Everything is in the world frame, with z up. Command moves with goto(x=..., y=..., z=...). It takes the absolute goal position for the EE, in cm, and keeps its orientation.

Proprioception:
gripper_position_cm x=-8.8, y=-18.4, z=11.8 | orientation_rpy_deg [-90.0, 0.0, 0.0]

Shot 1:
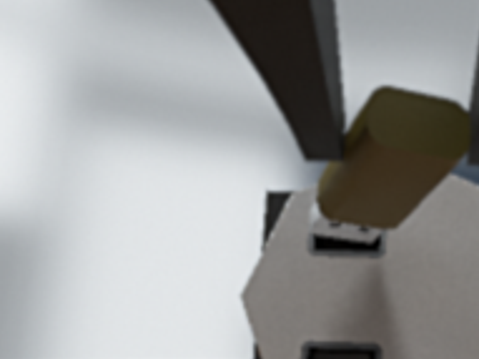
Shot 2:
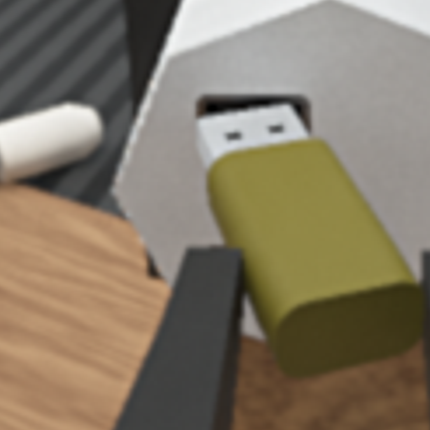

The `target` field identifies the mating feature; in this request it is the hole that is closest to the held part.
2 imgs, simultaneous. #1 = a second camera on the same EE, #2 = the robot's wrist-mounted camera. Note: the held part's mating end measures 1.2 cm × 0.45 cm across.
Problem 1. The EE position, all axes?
x=-8.8, y=-18.4, z=11.8
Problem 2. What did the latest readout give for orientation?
[-90.0, 0.0, 0.0]
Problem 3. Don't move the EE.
goto(x=-8.8, y=-18.4, z=11.8)
